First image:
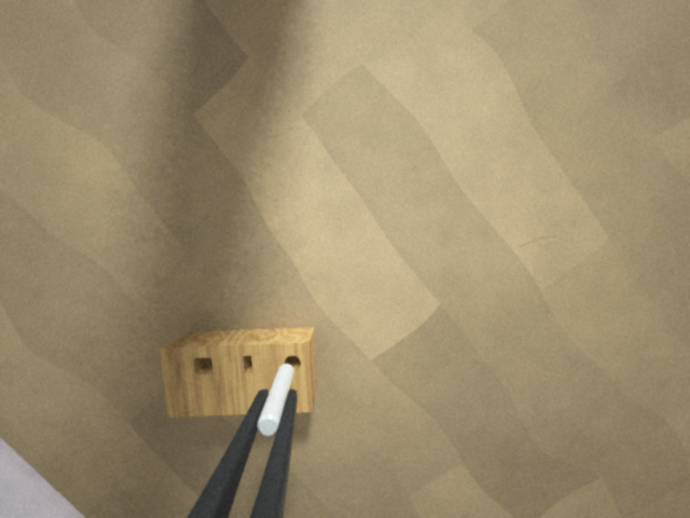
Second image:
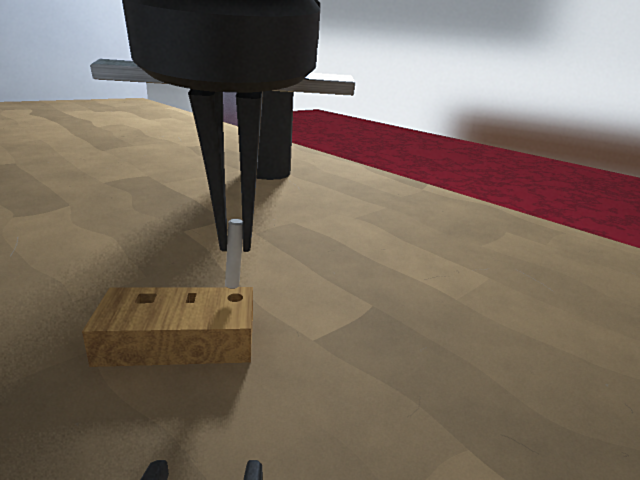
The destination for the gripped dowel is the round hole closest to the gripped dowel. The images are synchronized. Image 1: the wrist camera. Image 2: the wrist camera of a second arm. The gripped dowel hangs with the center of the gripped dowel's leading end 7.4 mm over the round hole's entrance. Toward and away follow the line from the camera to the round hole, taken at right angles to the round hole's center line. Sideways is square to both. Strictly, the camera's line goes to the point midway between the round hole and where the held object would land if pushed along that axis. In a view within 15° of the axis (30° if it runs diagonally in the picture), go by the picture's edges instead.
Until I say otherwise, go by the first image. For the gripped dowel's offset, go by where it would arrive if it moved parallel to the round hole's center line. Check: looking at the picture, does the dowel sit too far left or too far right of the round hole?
Too far left

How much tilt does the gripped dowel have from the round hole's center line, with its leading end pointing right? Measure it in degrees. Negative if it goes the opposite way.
-3

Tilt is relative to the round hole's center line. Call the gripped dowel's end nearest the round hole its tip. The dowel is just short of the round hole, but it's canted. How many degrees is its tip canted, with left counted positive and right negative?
+3°

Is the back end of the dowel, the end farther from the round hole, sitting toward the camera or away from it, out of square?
Toward the camera
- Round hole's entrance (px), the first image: (292, 363)
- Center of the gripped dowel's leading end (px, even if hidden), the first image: (286, 370)
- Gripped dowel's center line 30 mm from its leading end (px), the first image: (273, 410)
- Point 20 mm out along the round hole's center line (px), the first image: (283, 386)
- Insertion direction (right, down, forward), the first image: [0.00, -0.10, 0.99]
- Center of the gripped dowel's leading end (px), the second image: (232, 286)
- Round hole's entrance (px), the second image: (235, 297)
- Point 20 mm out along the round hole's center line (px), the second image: (234, 266)
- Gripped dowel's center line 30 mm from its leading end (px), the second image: (235, 236)
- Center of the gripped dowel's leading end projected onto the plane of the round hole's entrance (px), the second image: (232, 297)
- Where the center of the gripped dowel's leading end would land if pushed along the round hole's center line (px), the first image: (289, 363)
